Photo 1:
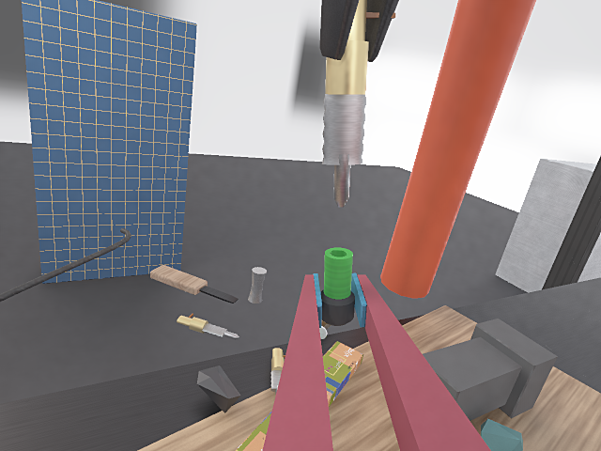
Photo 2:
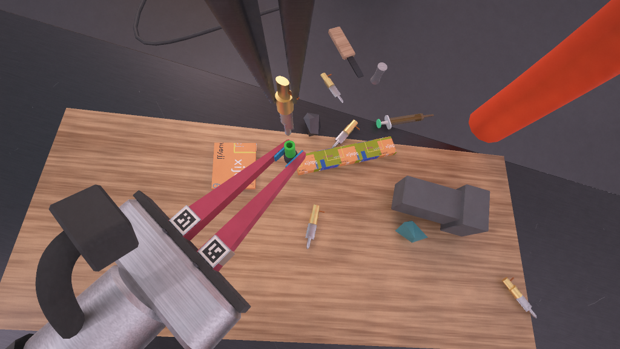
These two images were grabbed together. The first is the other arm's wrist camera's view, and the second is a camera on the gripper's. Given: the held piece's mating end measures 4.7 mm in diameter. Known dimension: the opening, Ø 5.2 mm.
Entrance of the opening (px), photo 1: [338, 253]
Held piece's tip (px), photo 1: [340, 206]
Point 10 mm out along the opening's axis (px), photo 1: [340, 223]
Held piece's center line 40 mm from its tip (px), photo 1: [346, 62]
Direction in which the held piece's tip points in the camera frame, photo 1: [0.00, 0.94, 0.35]
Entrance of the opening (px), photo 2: [289, 145]
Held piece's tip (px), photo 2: [288, 134]
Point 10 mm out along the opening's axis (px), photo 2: [288, 138]
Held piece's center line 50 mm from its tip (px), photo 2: [283, 89]
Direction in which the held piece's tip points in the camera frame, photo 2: [0.00, 0.43, 0.90]
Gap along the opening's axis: 15.5 mm
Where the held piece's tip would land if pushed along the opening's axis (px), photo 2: [289, 145]
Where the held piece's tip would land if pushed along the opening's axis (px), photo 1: [338, 253]
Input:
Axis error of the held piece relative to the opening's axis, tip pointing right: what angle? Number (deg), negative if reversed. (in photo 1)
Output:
0.0
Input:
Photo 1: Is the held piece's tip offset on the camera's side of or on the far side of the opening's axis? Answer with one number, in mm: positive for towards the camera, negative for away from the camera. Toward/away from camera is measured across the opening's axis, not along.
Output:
0.0
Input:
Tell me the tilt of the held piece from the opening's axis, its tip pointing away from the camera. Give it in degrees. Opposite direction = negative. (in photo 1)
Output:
0.0
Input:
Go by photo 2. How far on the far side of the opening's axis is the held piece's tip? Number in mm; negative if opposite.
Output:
0.0
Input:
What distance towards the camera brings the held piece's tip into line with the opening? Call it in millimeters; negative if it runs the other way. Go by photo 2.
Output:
0.0
